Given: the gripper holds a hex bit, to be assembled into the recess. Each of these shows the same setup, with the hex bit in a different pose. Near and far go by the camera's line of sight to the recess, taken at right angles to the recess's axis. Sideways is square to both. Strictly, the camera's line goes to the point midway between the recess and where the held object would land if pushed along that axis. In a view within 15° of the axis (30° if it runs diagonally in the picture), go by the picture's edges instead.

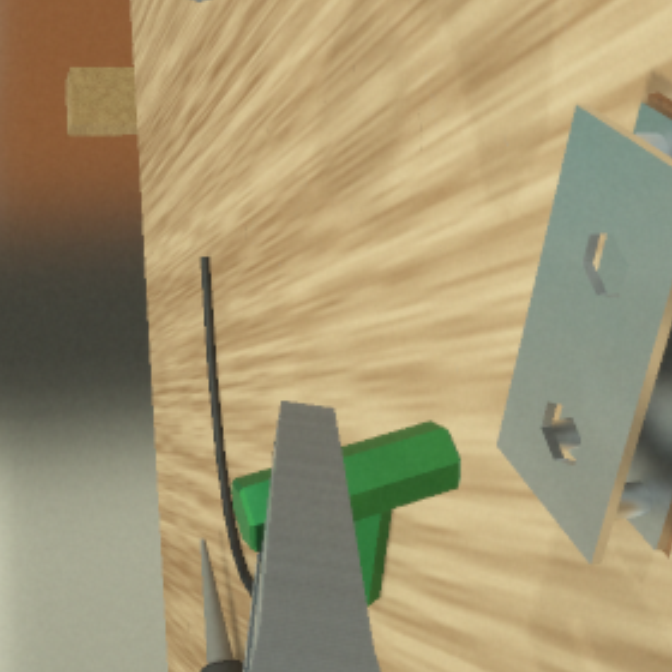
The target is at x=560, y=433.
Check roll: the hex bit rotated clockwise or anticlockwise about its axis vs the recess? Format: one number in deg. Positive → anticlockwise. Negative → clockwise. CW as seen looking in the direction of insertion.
-0.9
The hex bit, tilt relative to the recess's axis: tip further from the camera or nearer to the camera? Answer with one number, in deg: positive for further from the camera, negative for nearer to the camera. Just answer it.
-6.5
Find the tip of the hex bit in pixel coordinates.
x=447, y=452
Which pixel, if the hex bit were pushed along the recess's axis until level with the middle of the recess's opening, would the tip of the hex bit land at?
x=581, y=430
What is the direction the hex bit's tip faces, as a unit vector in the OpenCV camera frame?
[0.95, -0.18, 0.27]

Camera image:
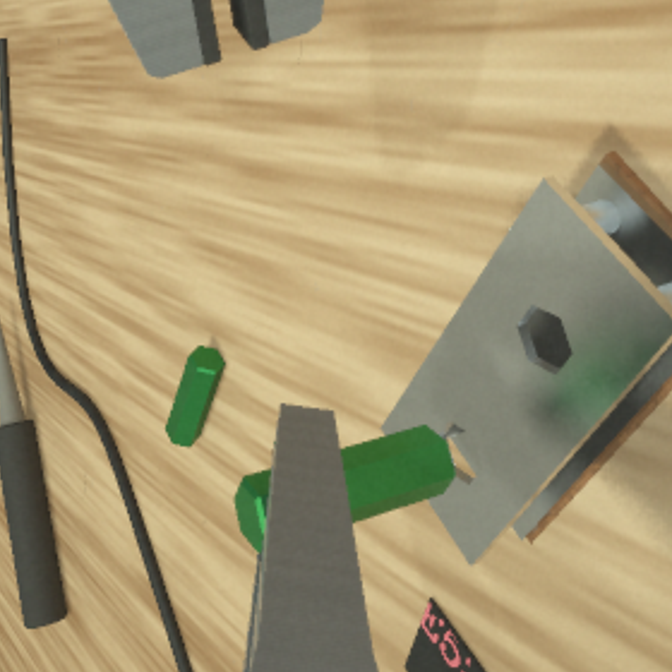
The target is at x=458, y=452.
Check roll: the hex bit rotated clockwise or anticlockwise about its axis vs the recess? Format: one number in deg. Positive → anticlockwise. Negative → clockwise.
0.3
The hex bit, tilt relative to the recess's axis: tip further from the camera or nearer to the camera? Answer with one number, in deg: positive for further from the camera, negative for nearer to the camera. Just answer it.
-4.9
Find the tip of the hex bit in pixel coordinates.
x=437, y=457
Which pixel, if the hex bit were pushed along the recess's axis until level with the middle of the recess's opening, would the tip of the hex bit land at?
x=497, y=432
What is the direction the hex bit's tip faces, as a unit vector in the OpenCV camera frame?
[0.90, -0.09, 0.43]

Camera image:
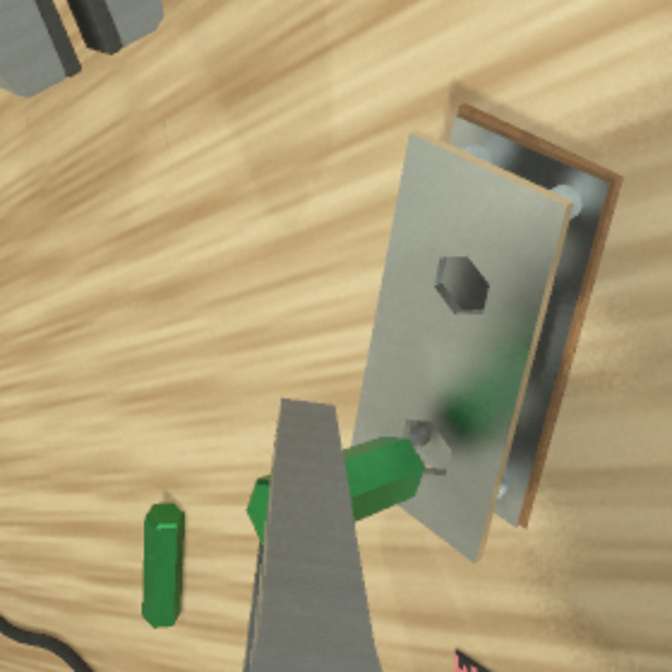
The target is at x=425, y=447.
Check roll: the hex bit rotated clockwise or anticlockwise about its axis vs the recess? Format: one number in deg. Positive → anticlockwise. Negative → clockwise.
0.0
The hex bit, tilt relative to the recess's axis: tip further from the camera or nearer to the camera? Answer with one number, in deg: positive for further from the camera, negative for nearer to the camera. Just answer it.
13.6
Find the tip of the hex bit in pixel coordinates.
x=399, y=465
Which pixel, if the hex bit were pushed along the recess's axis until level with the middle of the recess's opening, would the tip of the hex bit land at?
x=425, y=447
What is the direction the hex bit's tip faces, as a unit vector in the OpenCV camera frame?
[0.66, 0.07, 0.75]

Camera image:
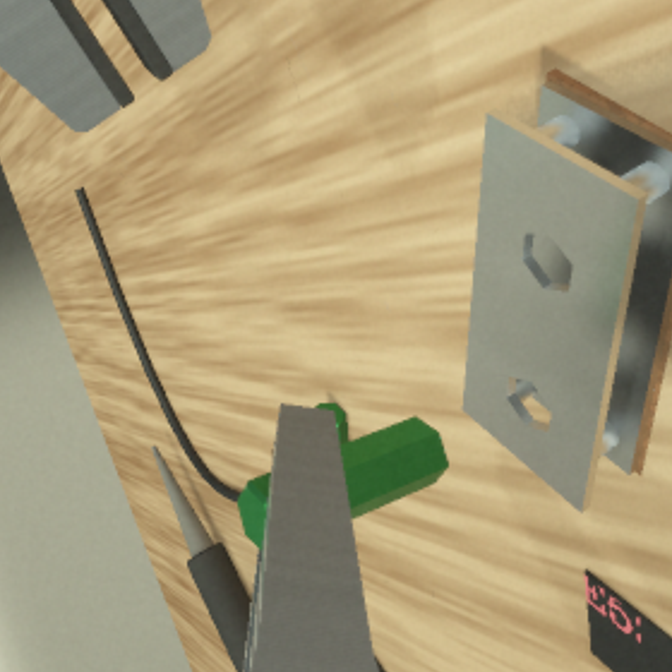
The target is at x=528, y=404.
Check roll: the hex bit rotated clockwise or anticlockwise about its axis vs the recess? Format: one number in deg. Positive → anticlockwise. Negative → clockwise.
-18.0
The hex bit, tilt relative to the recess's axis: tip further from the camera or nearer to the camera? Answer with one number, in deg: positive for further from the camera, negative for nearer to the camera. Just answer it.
10.3
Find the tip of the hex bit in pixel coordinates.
x=428, y=448
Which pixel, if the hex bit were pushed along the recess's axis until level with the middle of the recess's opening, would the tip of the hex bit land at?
x=531, y=377
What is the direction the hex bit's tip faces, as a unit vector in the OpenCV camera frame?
[0.84, -0.12, 0.53]

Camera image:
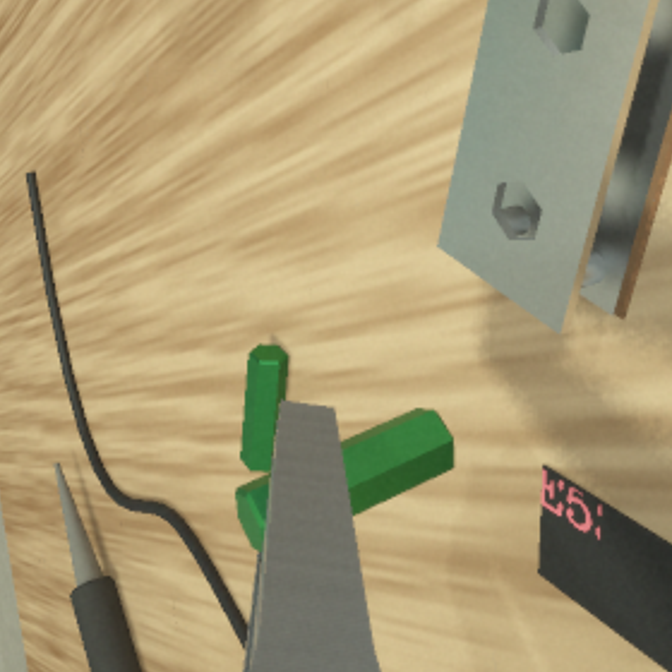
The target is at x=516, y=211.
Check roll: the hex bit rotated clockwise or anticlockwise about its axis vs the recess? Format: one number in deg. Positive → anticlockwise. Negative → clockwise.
7.8
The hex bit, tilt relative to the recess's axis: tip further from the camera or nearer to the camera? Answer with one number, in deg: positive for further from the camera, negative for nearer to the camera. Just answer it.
-10.7
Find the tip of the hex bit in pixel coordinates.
x=438, y=436
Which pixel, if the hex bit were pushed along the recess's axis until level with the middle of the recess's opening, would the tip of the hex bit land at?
x=518, y=403
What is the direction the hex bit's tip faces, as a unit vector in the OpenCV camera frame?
[0.89, -0.24, 0.39]

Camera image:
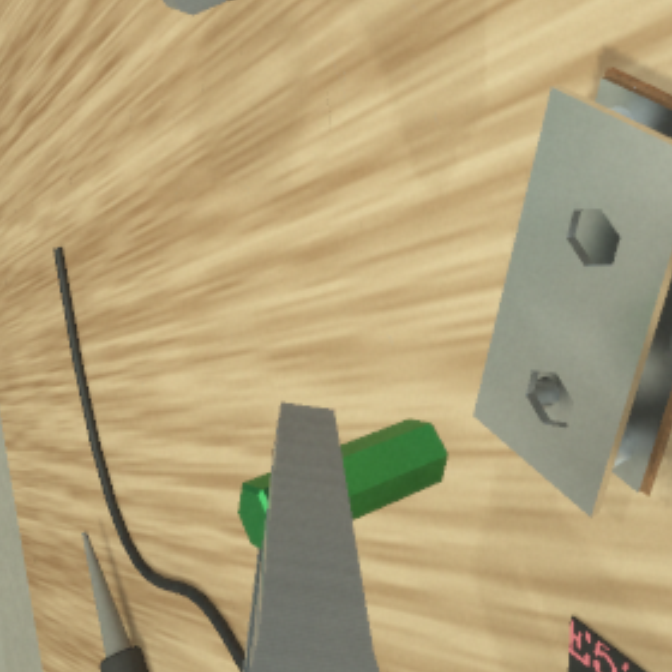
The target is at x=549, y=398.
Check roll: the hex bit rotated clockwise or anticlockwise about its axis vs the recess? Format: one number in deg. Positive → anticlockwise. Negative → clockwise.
0.0
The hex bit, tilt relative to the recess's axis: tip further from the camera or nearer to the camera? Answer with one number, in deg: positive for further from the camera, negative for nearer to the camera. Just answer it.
0.0
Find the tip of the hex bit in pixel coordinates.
x=428, y=448
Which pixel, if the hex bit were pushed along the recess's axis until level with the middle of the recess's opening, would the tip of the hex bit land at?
x=549, y=398
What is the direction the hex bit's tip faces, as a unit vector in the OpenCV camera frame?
[0.84, -0.12, 0.53]
